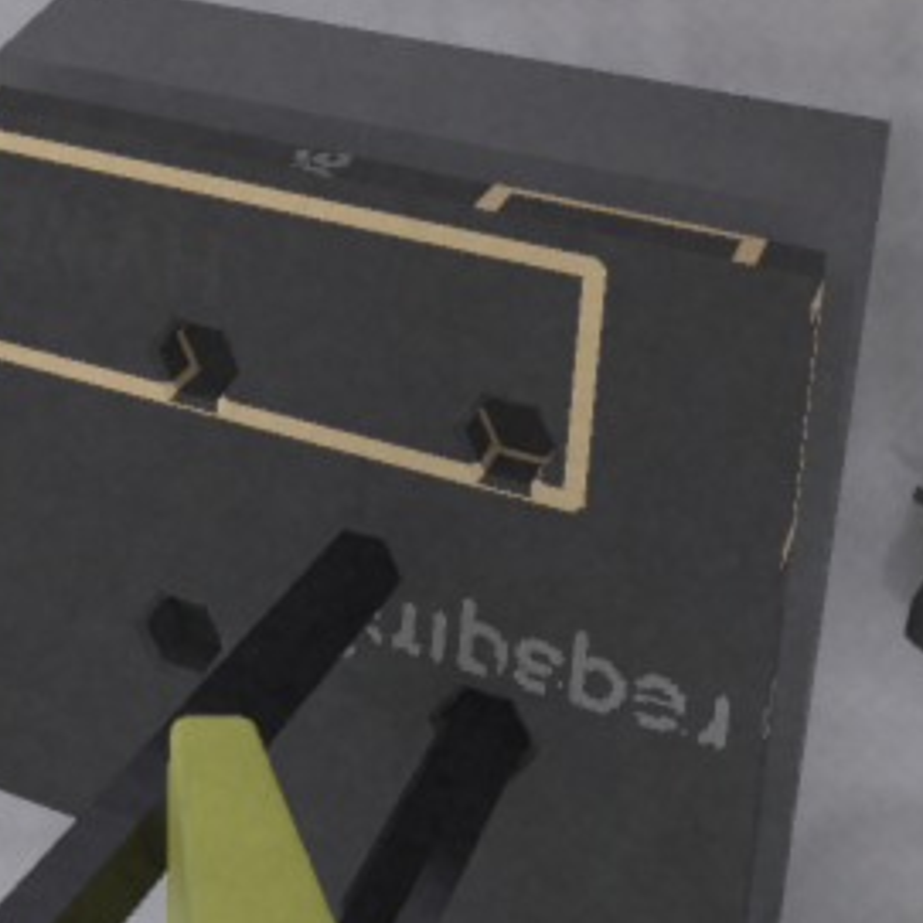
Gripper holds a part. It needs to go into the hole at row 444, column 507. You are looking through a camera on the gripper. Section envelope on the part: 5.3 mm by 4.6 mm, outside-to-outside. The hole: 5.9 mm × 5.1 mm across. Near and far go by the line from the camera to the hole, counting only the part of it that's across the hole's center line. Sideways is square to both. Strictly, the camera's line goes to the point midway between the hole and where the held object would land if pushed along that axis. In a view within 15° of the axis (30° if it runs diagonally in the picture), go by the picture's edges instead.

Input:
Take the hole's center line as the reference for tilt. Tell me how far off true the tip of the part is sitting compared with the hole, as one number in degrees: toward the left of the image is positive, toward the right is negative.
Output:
-3°

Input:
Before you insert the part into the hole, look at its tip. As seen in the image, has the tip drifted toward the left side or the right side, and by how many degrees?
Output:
The right side, 3 degrees

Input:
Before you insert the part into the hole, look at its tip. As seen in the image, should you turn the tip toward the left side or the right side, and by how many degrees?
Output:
The left side, 3 degrees

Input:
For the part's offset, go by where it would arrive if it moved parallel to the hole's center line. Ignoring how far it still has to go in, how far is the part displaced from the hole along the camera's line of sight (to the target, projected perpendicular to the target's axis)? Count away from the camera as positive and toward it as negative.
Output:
+11.1 mm

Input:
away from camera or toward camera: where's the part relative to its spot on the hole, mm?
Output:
away from camera, 11.1 mm

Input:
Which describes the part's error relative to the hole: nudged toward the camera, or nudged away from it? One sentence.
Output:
It's nudged away from the camera.

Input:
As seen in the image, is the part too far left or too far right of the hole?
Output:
Too far left

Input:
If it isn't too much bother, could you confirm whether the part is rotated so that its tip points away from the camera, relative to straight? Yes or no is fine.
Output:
Yes

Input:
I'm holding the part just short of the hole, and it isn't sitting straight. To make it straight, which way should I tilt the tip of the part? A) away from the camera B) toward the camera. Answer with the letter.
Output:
B
